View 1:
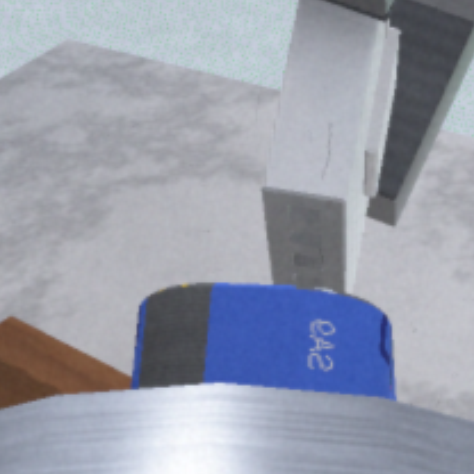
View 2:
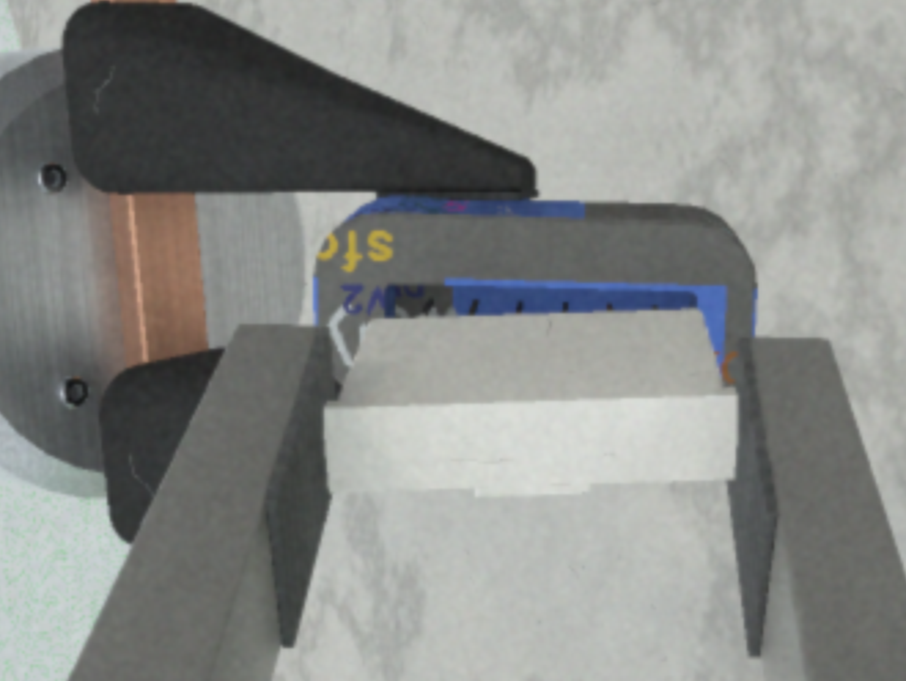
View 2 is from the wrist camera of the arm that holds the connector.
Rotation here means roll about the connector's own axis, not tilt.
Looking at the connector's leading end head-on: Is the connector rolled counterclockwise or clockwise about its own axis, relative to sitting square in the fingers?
clockwise

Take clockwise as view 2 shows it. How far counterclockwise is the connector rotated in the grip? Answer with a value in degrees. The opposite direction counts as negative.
+3

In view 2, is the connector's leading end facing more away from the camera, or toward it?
away

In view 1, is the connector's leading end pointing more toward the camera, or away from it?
toward

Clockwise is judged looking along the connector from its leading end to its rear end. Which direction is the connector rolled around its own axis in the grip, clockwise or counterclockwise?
clockwise

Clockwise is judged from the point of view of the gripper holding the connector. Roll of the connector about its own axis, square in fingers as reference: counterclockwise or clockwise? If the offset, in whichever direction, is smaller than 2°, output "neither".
counterclockwise
